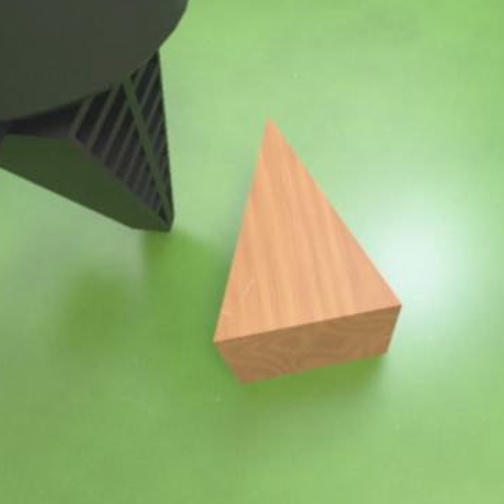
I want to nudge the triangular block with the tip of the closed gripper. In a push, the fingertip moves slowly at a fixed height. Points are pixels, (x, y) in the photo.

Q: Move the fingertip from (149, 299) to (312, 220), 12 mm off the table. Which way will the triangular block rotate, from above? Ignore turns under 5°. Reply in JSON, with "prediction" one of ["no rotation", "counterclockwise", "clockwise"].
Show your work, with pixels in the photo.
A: In the photo, it goes mostly right.
The center of mass is at (298, 275). Projected to the push's height, it's at (299, 287).
The push's line passes above the center of mass.
Pushing right, above the center of mass, turns it clockwise.
Answer: {"prediction": "clockwise"}
